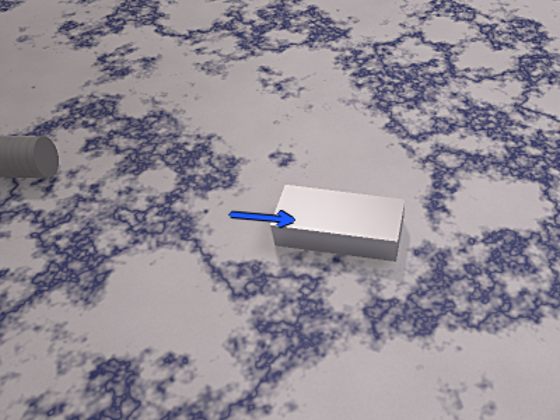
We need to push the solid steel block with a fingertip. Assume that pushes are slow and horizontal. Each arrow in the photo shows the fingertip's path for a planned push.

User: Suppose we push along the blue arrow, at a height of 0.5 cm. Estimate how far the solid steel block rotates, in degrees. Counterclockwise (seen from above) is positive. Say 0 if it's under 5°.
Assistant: 0
